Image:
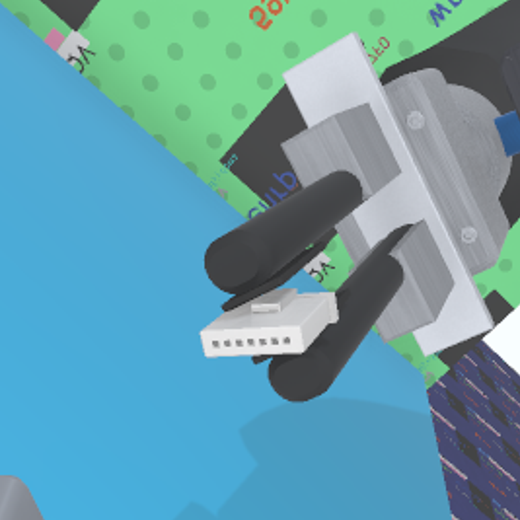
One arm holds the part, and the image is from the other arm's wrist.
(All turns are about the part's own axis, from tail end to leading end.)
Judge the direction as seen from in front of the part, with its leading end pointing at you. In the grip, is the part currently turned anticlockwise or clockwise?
clockwise
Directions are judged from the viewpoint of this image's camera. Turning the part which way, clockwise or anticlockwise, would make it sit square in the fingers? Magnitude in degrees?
20.6° anticlockwise
